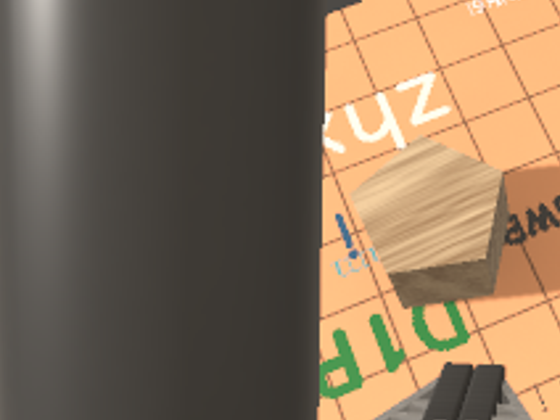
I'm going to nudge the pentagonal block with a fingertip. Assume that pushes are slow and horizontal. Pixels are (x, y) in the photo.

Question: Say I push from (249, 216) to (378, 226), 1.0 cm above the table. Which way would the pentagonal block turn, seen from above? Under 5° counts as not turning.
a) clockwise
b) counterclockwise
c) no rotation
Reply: c
